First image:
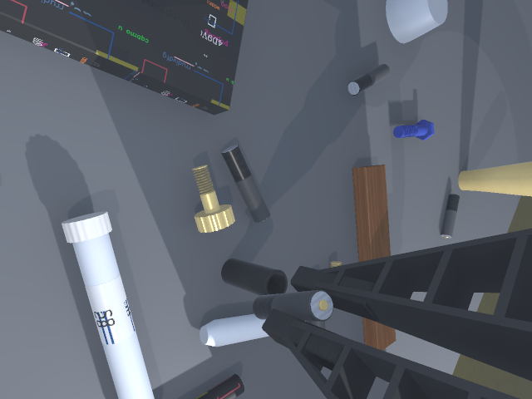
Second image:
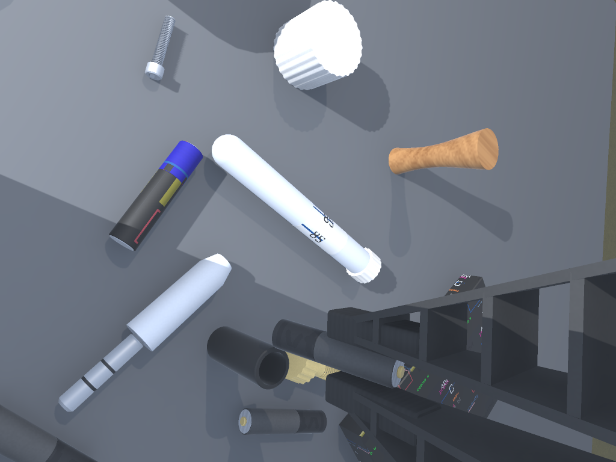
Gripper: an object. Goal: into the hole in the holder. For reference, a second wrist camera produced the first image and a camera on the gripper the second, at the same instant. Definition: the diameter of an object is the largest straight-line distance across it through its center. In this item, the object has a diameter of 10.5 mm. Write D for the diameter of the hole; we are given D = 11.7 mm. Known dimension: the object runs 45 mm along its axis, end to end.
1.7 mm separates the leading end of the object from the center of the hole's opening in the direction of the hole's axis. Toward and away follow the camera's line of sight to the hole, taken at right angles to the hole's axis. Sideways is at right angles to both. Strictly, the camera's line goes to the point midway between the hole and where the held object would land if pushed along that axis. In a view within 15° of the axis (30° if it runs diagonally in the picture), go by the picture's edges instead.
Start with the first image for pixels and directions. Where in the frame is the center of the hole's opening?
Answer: (276, 285)
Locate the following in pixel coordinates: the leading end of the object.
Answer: (262, 307)
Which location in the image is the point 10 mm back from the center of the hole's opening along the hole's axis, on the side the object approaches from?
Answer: (291, 290)
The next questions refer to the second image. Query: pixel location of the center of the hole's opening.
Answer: (273, 368)
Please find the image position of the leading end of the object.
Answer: (280, 333)
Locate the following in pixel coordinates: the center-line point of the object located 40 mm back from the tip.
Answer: (385, 367)
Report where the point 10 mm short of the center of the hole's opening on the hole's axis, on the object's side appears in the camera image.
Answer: (289, 376)
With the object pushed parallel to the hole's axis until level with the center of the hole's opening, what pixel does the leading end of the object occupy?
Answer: (277, 332)
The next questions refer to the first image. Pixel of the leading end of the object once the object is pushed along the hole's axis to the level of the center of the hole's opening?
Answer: (260, 306)
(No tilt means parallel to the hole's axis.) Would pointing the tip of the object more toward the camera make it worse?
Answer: No
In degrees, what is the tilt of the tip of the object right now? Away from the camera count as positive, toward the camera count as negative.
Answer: +15.7°
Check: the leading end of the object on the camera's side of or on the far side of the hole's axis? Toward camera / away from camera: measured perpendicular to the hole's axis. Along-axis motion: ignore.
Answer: Camera's side
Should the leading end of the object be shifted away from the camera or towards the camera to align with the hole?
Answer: Away
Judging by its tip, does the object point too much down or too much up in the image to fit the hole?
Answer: down
